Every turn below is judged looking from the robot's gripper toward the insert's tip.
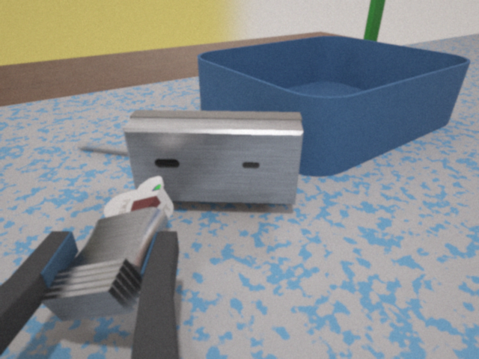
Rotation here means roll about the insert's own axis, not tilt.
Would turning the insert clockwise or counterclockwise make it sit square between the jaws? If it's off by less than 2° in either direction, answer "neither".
clockwise

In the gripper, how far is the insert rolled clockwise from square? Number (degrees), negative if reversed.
-21
